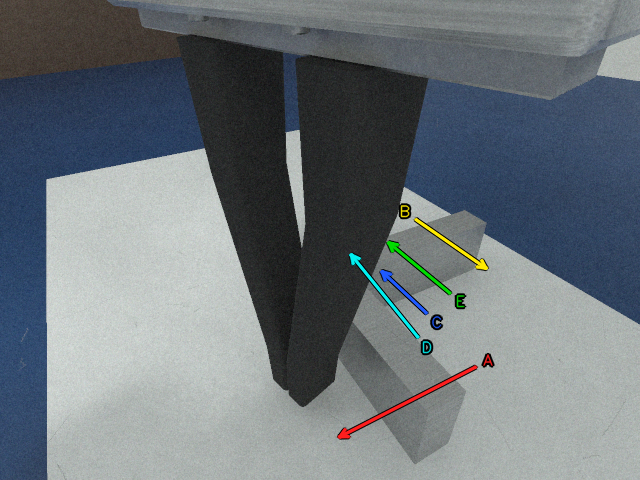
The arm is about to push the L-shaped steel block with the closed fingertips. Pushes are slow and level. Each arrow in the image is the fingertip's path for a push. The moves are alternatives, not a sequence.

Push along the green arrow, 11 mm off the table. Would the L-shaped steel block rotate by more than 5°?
Yes

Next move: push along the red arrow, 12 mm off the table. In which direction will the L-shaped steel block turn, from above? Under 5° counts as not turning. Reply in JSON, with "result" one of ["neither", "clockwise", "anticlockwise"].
{"result": "clockwise"}

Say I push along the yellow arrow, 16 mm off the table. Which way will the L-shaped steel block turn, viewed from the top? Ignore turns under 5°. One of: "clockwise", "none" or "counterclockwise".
clockwise
